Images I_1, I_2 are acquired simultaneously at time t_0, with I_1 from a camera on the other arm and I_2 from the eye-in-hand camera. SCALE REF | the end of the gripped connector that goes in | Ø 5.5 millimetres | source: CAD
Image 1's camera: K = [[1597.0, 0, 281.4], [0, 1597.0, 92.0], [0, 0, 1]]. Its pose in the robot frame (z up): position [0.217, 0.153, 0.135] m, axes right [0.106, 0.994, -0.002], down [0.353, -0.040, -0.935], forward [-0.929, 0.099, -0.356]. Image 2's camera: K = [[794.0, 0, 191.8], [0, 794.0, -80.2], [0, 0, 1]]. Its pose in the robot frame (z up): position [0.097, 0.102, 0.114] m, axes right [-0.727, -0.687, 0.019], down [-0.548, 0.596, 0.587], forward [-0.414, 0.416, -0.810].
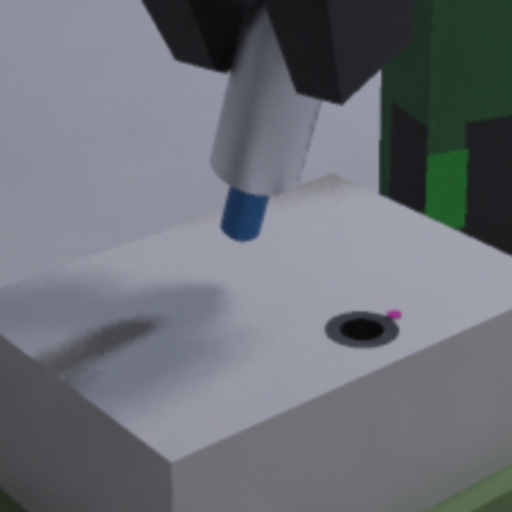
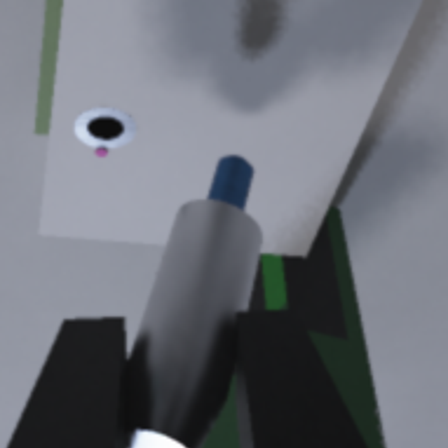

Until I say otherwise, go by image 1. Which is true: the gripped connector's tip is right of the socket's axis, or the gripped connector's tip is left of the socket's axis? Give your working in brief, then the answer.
Tip at (238, 233), socket at (361, 329)
Gap along the axis ≈ 8.1 mm
Pushed straight in, it lands at (239, 286)
Its miss has a component of 122.3 px left
Scale that way ≈ 7.53 px/mm
Offset = 122.3 / 7.53 = 16.2 mm
Answer: Left
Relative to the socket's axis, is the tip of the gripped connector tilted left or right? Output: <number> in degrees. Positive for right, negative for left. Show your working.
Tip at (238, 233)
20 mm back along its center line: (269, 110)
If it were straight, that would be at (237, 94)
The difference has a component of 33.5 px right
At about 7.75 px/mm, that's 33.5 / 7.75 = 4.3 mm
Its tail end leans asin(4.3 / 20) = 12° that way, so its tip points left
Answer: -12
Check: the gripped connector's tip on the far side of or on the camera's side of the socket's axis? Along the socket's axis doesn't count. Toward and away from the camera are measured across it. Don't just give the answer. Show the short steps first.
Image 1: tip at (238, 233), socket at (361, 329)
Image 2: tip at (236, 163), socket at (105, 128)
Let g be the gap along the axis, d the offset away from image 1's camera, and s the offset to the right in image 1
s ≈ -16.2 mm
In image 1 it looks 12.4 mm out along the axis: 0.87 g + 0.49 d + 0.02 s = 12.4
In image 2 it looks 19.7 mm across the axis (right is positive): 0.73 d - 0.69 s = 19.7
Solving: g = 8.1 mm, d = 11.7 mm
Answer: Far side
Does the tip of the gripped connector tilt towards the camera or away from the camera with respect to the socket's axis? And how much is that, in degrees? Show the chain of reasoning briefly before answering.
If it were straight, the gripped connector would be seen about 64° from end-on
It's seen about 54° from end-on
Its tail end leans 64 - 54 = 10° towards the camera, so its tip points away from the camera
Answer: 10° away
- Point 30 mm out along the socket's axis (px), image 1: (365, 114)
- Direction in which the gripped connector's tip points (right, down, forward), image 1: [-0.21, 0.83, 0.52]
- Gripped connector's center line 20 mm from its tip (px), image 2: (202, 289)
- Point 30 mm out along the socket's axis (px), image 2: (89, 318)
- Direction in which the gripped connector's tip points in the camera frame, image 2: [0.27, -0.56, 0.78]
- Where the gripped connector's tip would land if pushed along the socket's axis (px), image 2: (233, 120)
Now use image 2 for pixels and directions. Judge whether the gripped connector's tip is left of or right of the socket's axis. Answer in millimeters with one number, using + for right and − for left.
19.9
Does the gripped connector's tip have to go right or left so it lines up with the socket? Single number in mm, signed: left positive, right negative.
19.9
